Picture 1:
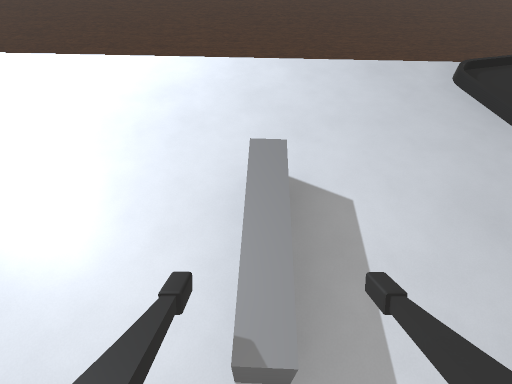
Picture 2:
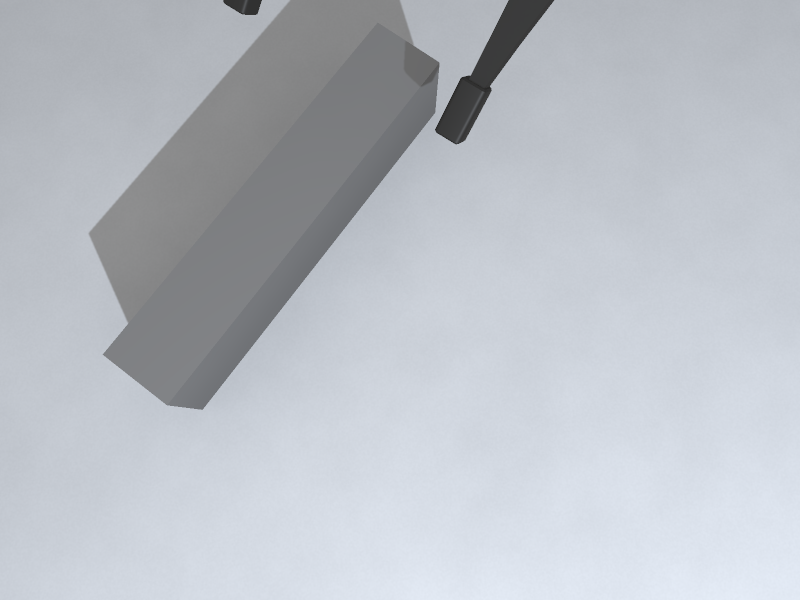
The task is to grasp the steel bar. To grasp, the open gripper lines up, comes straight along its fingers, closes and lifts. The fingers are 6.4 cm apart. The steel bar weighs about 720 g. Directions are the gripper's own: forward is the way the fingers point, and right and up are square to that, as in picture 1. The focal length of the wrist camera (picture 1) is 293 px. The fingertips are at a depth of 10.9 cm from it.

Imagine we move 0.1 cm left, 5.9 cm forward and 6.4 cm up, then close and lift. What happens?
The fingers miss it, and close on air.

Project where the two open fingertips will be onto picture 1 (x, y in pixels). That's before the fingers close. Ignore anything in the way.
(210, 119) and (329, 120)

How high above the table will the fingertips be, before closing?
5.6 cm

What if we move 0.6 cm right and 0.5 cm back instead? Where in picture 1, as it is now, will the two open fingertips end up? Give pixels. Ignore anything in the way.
(207, 287) and (386, 287)

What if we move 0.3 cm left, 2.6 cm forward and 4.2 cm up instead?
(195, 163) and (341, 164)
